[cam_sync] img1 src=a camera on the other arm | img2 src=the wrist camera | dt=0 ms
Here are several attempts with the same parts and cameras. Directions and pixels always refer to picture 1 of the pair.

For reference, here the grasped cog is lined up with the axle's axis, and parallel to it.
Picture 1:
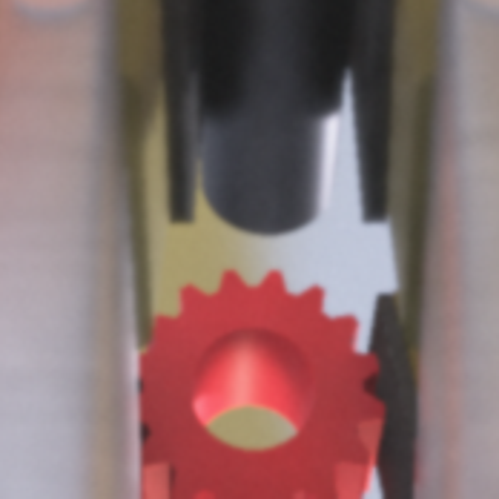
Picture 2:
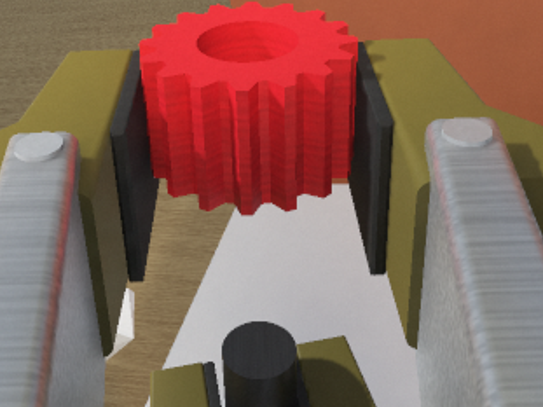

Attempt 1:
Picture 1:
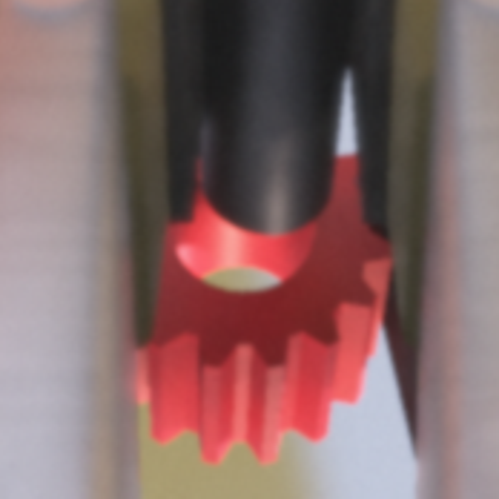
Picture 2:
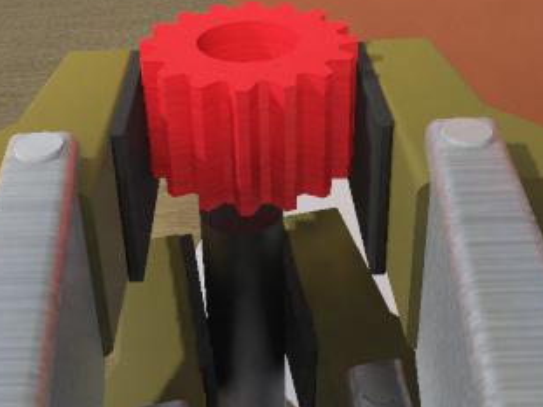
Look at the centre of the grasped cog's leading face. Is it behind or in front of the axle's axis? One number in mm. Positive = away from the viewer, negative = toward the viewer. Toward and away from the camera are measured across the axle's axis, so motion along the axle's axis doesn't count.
0.6
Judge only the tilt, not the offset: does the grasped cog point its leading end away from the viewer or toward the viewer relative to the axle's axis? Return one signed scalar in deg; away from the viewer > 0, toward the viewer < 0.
0
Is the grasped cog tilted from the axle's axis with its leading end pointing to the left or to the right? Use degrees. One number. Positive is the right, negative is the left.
0
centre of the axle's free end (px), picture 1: [267, 177]

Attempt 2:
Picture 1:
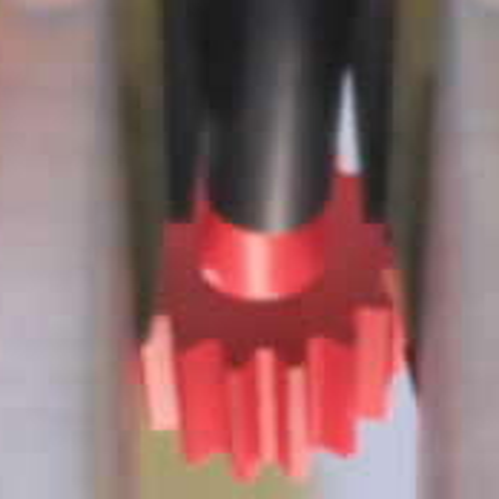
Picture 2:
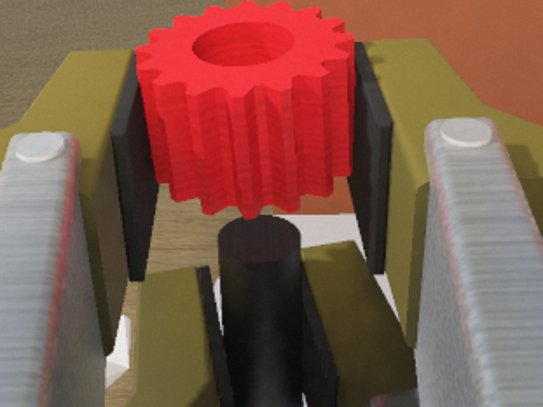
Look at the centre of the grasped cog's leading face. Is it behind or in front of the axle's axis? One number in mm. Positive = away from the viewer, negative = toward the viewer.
1.7
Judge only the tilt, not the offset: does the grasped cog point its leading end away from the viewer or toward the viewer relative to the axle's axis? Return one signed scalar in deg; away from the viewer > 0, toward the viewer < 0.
5
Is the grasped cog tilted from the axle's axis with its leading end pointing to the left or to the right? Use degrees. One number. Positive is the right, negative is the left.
-4
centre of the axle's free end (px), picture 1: [267, 177]

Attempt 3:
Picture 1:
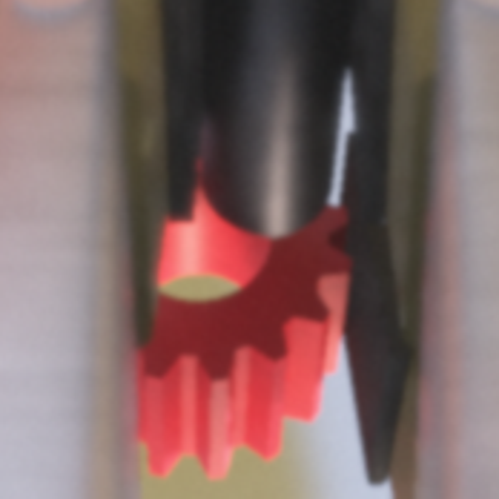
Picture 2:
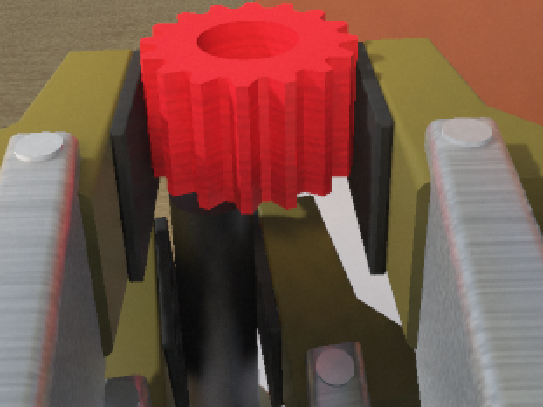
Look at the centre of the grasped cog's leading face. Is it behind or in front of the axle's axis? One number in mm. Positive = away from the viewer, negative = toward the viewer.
-1.5
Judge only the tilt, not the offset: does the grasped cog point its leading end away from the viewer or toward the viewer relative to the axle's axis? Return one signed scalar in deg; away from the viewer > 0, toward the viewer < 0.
0
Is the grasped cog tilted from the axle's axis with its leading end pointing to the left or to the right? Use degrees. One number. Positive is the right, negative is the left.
0
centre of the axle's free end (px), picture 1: [267, 177]

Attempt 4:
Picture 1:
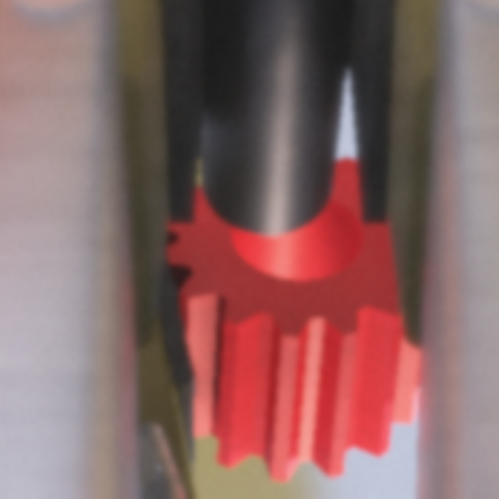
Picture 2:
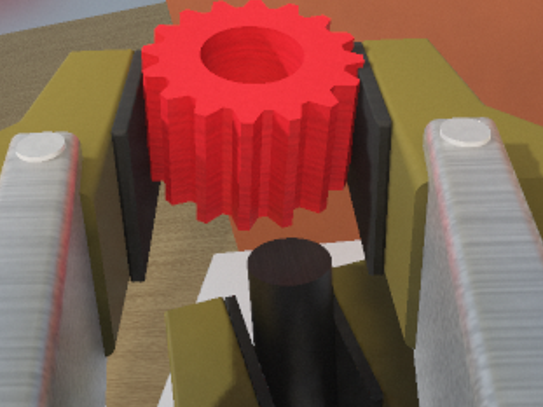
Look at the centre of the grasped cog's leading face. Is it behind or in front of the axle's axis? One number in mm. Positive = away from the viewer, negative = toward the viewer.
4.6
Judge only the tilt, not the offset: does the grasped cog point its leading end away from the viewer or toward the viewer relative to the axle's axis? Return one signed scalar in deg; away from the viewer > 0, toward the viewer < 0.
17
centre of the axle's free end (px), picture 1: [267, 177]
